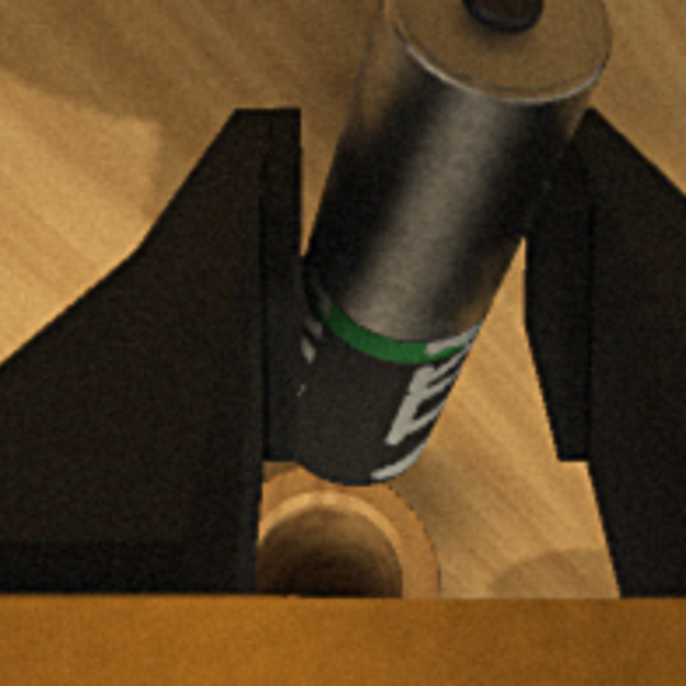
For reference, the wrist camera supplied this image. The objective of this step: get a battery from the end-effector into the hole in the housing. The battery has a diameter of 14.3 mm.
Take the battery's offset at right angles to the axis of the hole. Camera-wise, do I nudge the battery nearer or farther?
farther

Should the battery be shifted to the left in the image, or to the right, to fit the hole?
It should be shifted to the right.

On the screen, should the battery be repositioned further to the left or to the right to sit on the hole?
It should be repositioned further to the right.

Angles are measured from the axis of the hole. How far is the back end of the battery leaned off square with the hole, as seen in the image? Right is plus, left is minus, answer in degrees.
6°
